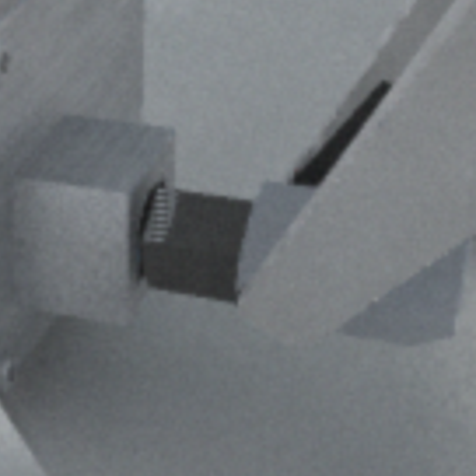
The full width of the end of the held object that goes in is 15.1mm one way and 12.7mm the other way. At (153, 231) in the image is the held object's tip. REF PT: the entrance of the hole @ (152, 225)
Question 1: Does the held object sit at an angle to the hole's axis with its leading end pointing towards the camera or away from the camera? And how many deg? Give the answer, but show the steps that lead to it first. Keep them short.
If it were straight, the held object would be seen about 76° from end-on
It's seen about 76° from end-on
Its tail end leans 76 - 76 = 0°
Answer: 0 deg

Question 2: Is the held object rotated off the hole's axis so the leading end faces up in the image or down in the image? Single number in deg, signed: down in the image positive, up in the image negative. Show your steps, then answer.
Leading end at (153, 231)
30 mm back along its center line: (337, 261)
If it were straight, that would be at (337, 261)
The difference has a component of 0.0 px up in the image
At about 6.24 px/mm, that's 0.0 / 6.24 = 0.0 mm
Its tail end leans asin(0.0 / 30) = 0° that way
Answer: 0

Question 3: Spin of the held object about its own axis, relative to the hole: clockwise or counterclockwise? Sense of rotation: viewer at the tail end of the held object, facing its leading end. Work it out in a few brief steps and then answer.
Across its leading end, its midline runs from (142, 270) to (164, 193)
Matched to the hole, that would run from (140, 252) to (166, 212)
So it's rolled about 34° counterclockwise
Answer: Counterclockwise
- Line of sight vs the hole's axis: 76 deg
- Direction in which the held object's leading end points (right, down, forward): [-0.89, -0.14, 0.43]
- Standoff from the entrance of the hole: 1.1 mm
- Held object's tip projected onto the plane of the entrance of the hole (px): (147, 230)
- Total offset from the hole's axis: 3.2 mm
